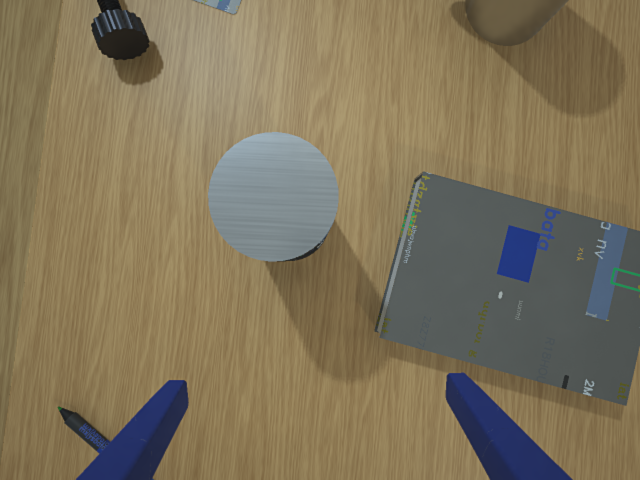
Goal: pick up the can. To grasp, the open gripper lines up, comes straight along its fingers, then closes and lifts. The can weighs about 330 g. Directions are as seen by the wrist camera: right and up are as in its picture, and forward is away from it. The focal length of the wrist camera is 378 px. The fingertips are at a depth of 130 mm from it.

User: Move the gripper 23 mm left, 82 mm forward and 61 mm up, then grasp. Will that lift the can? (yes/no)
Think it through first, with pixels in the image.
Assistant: Open fingertips: (198, 225) and (356, 222)
Their height above the table: 100 mm
Way in: clear.
The fingers overlap it by 24 mm from their tips.
Width at the pads: 63 mm
Once gripped, the pads press on it about 10° from head-on.
Weight: about 330 g
Center of mass: (283, 211)
The pads can hold that.
Answer: yes

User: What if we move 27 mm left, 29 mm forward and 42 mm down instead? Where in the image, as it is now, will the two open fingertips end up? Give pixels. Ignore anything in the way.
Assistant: (148, 465) and (360, 458)

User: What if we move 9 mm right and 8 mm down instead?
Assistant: (213, 416) and (471, 409)

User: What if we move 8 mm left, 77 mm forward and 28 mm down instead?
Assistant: (222, 387) and (384, 382)

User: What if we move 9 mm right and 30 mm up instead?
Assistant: (215, 306) and (473, 300)

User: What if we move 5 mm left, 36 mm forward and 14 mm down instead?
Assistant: (205, 391) and (407, 386)

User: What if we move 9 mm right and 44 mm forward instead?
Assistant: (240, 354) and (433, 349)

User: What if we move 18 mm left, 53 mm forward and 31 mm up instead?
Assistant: (188, 284) and (371, 280)
